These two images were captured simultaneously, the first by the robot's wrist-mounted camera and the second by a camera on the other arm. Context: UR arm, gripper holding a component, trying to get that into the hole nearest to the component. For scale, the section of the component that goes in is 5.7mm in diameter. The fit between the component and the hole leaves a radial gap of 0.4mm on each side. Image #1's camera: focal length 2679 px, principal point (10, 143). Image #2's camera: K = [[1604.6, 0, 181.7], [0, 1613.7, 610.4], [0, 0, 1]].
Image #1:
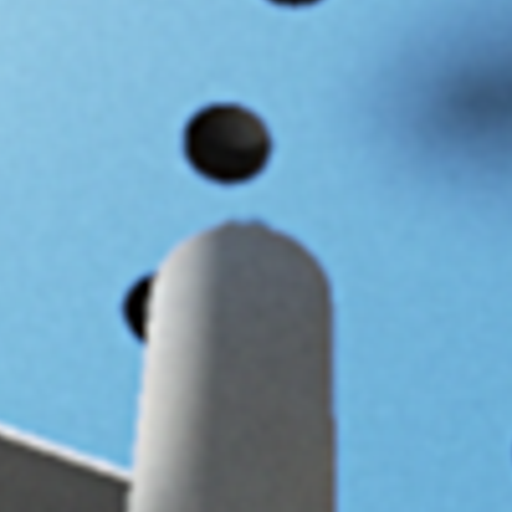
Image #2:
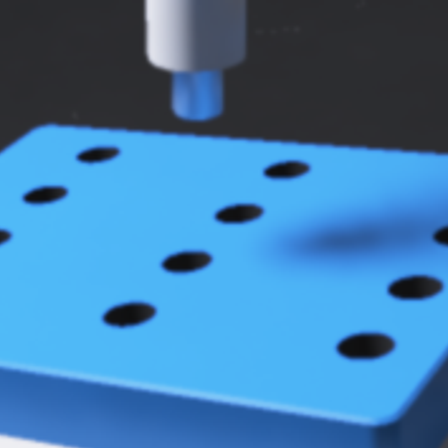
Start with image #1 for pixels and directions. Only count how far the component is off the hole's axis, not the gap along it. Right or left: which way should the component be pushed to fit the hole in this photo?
It should be pushed to the left.
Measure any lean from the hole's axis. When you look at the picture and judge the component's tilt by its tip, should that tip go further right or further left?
The tip should go further right.
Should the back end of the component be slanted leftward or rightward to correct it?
It should be slanted leftward.
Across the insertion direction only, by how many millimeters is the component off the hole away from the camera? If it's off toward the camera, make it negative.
-1.7 mm
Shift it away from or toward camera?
Away
